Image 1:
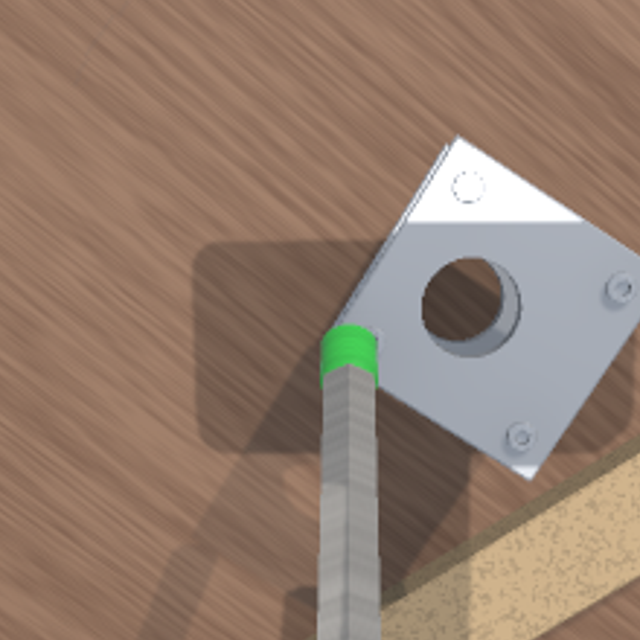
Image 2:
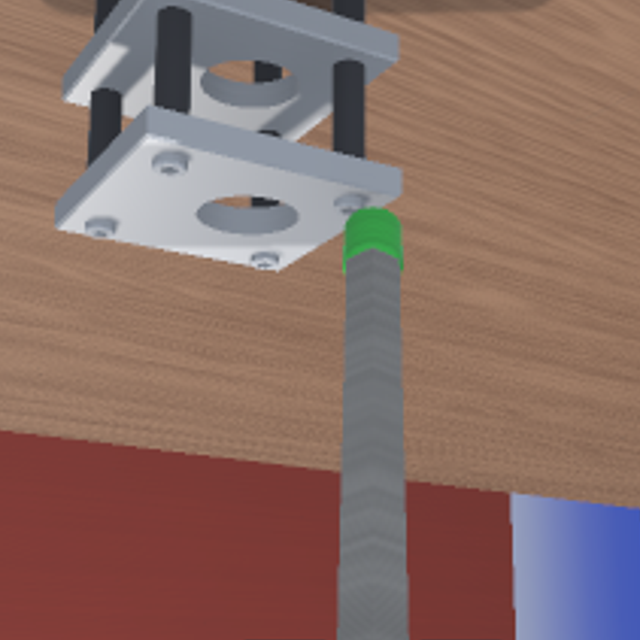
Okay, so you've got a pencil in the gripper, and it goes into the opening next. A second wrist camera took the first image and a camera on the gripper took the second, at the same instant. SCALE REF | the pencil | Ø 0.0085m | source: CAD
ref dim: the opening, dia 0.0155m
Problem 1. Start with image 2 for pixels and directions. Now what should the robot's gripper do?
Tilt the pencil's tail end 31° farther from the camera, pivoting on its leading end. Shift the pencil 18.5 mm left and 6.0 mm farther from the camera. Then push it straight in.
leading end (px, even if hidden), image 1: (349, 342)
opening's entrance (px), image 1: (471, 308)
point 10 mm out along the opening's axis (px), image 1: (477, 313)
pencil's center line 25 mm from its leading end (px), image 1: (349, 455)
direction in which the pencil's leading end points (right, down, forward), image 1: [0.00, -0.71, 0.71]
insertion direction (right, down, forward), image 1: [0.01, -0.24, 0.97]
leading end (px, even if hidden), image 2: (373, 226)
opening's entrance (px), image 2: (247, 216)
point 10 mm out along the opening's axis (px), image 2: (246, 279)
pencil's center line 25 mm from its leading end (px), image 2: (373, 343)
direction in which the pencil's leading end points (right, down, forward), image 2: [0.00, -0.71, 0.71]
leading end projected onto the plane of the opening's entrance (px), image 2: (372, 202)
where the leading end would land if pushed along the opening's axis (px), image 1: (349, 340)
